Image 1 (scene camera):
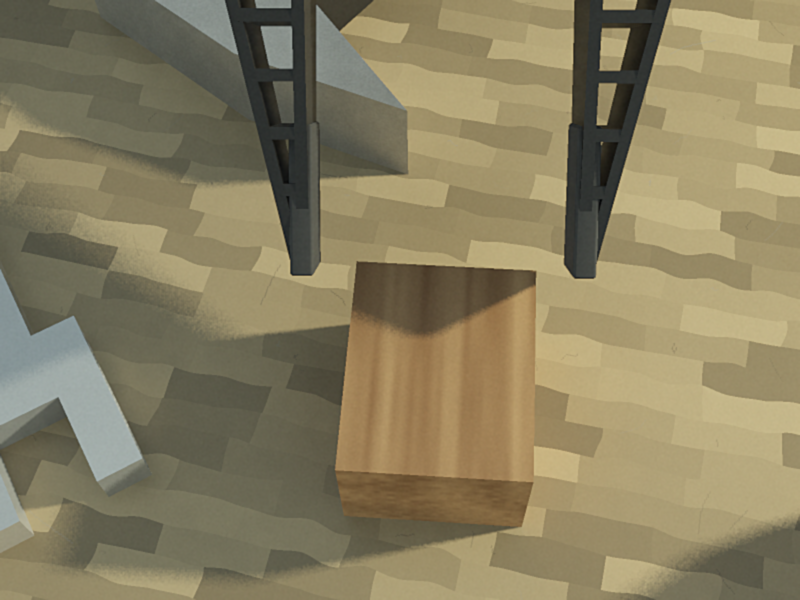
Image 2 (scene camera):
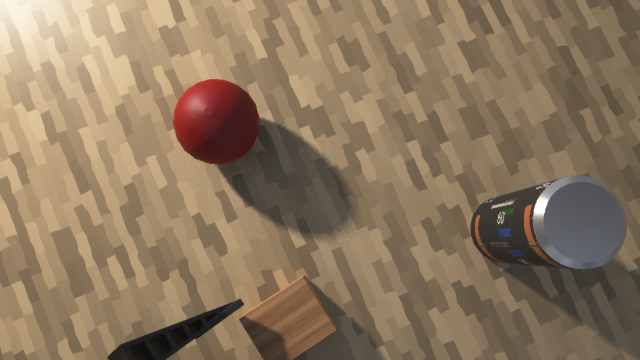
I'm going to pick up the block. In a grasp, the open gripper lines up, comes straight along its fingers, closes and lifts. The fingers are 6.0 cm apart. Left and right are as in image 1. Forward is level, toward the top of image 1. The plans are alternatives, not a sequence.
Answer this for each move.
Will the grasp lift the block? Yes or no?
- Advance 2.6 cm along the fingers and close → Yes
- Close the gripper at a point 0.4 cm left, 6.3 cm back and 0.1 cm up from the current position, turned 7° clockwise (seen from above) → No
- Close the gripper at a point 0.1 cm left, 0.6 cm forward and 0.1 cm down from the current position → No
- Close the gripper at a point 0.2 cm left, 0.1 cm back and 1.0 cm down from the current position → Yes
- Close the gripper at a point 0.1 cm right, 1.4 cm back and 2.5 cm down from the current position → Yes
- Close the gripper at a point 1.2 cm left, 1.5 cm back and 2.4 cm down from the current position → No
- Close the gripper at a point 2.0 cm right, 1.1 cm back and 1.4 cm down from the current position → No
